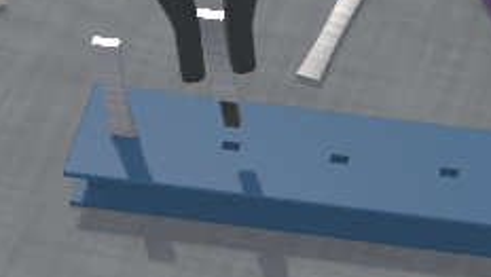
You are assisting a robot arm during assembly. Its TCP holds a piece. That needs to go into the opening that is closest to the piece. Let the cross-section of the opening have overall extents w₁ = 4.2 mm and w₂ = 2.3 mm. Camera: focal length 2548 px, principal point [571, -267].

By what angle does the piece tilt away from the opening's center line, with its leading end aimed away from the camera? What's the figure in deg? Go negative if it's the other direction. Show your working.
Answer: If it were straight, the piece would be seen about 38° from end-on
It's seen about 33° from end-on
Its tail end leans 38 - 33 = 5° closer to the camera, so its leading end points farther from the camera
Answer: +5

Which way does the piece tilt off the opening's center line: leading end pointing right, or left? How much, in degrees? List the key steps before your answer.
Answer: Leading end at [233, 124]
30 mm back along its center line: [217, 51]
If it were straight, that would be at [221, 40]
The difference has a component of 5.2 px left
At about 4.56 px/mm, that's 5.2 / 4.56 = 1.1 mm
Its tail end leans asin(1.1 / 30) = 2° that way, so its leading end points right
Answer: Right, 2°

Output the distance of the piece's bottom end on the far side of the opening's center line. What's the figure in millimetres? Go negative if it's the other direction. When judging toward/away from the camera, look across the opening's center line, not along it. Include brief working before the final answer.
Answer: Leading end at [233, 124], opening at [230, 146]
Gap along the axis ≈ 10.7 mm
Pushed straight in, it lands at [237, 152]
Its miss has a component of 7.4 px closer to the camera
Scale that way ≈ 3.42 px/mm
Offset = 7.4 / 3.42 = 2.2 mm
Answer: -2.2

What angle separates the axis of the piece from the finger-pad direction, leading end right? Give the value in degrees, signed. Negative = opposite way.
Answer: +3
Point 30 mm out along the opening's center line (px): [219, 64]
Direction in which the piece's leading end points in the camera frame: [0.01, 0.65, 0.76]
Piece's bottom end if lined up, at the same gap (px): [226, 117]
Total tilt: 6°
